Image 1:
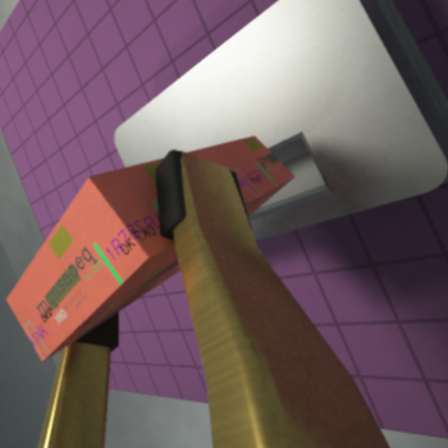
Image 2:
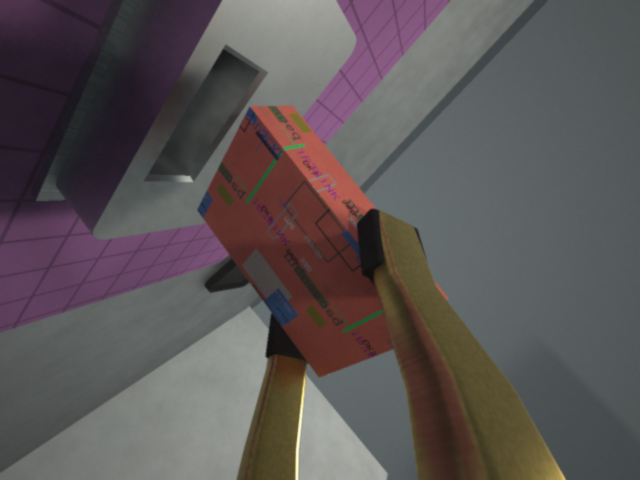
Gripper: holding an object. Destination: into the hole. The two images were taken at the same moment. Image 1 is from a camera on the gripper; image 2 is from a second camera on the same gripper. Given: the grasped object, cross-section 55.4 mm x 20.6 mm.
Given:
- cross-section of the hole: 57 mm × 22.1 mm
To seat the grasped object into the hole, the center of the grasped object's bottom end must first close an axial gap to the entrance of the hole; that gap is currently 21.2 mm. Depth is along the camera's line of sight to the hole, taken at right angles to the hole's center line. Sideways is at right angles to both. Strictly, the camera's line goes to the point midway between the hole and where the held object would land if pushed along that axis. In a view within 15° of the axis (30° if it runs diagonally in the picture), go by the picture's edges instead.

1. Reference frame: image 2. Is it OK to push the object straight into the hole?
Not yet. Swing the object's back end 4° to the right and 2° nearer to the camera, pivoting on its tip. Twist it 18° clockwise, as seen from its back end. Shift the object 0.06 cm to the left. Then push it straight in.
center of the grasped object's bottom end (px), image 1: [224, 202]
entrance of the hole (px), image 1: [251, 189]
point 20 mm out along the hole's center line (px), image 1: [227, 200]
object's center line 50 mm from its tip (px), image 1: [150, 239]
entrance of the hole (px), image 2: [206, 126]
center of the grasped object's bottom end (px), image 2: [240, 162]
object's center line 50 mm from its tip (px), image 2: [318, 264]
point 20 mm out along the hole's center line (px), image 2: [237, 161]
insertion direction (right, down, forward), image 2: [-0.67, -0.73, 0.14]
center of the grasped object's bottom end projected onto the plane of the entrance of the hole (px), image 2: [207, 125]
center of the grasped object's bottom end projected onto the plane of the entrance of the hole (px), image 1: [250, 189]

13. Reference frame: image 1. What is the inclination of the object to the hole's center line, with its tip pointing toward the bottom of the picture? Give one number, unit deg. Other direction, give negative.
0

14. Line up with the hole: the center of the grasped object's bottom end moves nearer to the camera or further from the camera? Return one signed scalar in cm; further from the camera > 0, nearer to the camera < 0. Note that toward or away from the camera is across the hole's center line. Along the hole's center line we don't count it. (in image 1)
-0.06
